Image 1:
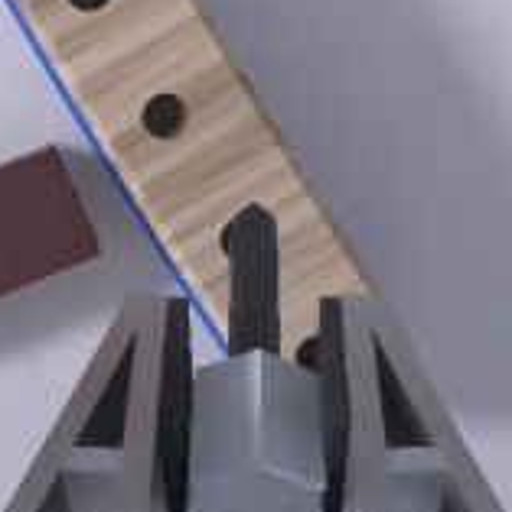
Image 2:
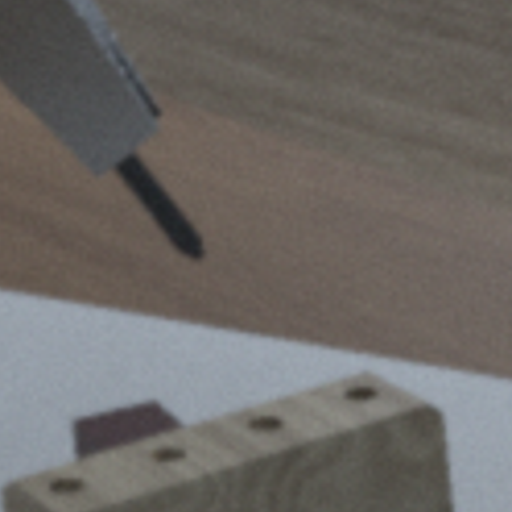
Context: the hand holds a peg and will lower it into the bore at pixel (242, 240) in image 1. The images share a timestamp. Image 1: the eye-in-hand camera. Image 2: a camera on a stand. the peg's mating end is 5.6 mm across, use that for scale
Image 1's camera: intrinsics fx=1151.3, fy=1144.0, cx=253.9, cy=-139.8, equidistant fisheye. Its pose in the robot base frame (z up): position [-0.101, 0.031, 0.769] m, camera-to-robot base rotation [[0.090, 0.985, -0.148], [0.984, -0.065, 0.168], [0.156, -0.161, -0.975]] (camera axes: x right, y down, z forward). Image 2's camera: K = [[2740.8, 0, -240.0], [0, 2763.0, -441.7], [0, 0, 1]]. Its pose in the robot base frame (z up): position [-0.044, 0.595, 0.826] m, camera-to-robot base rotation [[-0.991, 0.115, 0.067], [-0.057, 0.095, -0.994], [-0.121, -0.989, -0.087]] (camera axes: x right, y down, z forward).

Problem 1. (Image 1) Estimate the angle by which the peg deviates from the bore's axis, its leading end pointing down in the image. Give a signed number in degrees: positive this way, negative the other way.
-33

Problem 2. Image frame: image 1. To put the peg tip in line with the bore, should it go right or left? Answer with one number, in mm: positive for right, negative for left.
+4

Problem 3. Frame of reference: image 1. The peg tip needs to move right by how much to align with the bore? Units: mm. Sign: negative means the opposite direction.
+4

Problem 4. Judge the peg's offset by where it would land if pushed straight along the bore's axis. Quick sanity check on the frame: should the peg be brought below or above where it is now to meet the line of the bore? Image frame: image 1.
Below

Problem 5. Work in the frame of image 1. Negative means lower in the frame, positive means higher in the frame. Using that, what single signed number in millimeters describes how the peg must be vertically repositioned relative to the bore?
-11 mm

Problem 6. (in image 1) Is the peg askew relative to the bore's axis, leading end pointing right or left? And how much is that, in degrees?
Right, 7°
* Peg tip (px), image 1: [254, 207]
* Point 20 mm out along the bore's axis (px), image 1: [263, 263]
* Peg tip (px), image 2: [201, 258]
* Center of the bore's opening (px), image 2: [168, 454]
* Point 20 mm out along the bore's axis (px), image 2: [157, 358]
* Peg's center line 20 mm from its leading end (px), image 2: [138, 178]
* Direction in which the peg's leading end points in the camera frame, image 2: [0.62, 0.78, -0.14]
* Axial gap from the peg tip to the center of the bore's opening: 38 mm
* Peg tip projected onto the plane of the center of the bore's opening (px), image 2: [221, 442]
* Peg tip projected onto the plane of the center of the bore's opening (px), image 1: [216, 174]
